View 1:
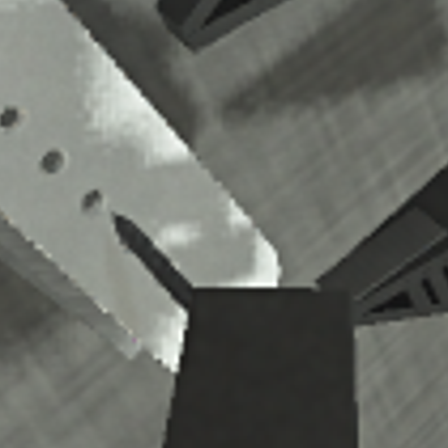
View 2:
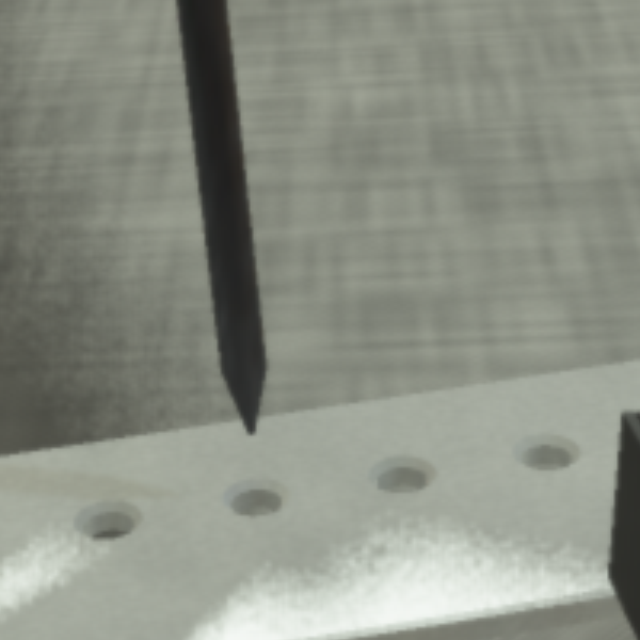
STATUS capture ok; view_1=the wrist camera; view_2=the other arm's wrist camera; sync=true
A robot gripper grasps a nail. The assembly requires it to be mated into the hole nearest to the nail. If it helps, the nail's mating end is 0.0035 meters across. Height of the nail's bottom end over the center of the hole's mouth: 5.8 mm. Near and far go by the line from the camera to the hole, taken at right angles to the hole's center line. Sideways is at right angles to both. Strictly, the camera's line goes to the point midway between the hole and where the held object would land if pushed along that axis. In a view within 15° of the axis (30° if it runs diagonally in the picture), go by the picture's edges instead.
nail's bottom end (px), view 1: (113, 214)
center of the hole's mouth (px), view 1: (94, 202)
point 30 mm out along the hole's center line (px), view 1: (195, 268)
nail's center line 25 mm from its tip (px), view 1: (181, 290)
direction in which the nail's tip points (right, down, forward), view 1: [-0.58, -0.43, 0.69]
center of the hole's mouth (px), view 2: (256, 496)
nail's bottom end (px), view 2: (251, 433)
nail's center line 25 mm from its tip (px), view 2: (213, 105)
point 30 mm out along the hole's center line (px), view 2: (228, 131)
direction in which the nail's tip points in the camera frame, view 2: [0.12, 0.91, 0.40]
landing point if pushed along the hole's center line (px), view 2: (256, 497)
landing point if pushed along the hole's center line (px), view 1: (95, 202)
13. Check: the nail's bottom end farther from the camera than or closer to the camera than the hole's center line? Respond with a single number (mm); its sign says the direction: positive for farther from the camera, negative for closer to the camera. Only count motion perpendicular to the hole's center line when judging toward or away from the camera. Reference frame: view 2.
-0.1
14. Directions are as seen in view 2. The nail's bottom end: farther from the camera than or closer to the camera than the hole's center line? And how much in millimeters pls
closer, 0.1 mm
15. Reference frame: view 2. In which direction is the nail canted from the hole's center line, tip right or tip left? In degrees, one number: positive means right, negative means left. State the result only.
2
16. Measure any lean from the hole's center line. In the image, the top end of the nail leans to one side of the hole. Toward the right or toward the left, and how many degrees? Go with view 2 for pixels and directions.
Toward the left, 2°
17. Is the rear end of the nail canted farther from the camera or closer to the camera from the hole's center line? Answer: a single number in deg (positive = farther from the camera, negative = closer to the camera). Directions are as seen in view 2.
9
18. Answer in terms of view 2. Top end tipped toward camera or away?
away
